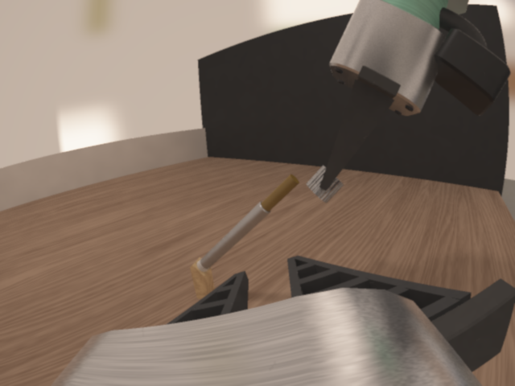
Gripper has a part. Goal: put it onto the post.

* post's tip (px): [294, 178]
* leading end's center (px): [316, 193]
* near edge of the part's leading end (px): [315, 194]
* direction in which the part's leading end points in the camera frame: [-0.64, 0.72, 0.27]
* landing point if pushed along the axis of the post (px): [312, 197]
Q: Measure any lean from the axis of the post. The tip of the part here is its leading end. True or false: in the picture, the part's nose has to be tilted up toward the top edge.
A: True
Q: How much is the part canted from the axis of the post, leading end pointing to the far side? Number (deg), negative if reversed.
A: -9
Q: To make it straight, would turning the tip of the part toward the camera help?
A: No
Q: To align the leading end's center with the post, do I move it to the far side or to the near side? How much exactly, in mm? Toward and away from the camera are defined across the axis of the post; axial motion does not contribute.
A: Hard to tell from this view: probably between 8.0 mm to the near side and 2.0 mm to the far side. A closer look or another angle would help.
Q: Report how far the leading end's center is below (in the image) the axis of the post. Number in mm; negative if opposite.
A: 16.5
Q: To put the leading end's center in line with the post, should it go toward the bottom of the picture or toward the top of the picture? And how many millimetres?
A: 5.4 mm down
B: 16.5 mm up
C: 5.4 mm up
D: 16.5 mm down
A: B
